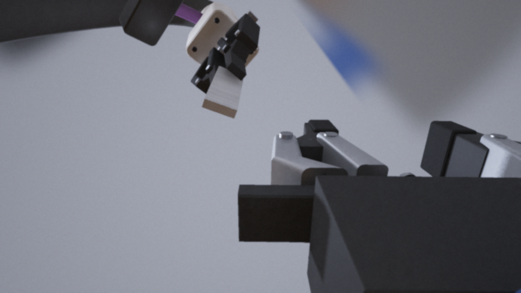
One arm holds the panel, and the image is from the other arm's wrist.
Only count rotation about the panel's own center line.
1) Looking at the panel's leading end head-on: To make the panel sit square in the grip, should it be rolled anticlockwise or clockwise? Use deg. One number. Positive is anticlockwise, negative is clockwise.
-21

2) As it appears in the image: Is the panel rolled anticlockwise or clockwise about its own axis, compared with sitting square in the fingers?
anticlockwise

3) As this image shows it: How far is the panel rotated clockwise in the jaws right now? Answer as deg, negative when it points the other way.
-21

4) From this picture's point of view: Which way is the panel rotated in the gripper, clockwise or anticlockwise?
anticlockwise
